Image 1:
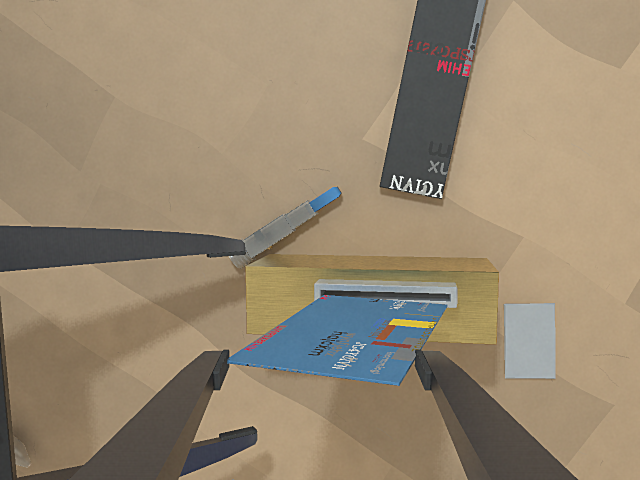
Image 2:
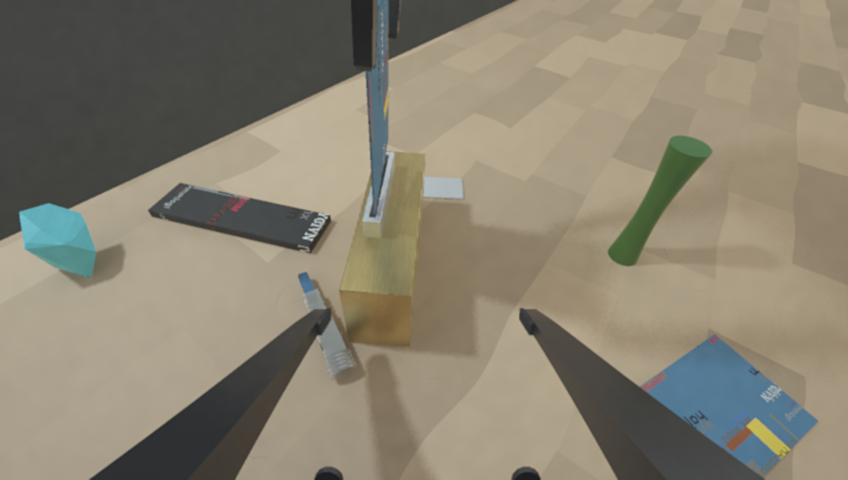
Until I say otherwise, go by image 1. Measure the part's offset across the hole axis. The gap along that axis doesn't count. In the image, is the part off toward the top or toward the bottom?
Bottom
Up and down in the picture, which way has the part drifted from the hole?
Down
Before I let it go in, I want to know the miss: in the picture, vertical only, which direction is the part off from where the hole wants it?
Down
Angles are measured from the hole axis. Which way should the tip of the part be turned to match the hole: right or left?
Left
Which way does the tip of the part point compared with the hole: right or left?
Right
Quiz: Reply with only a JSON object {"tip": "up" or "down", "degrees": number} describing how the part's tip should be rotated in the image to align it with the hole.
{"tip": "down", "degrees": 3}
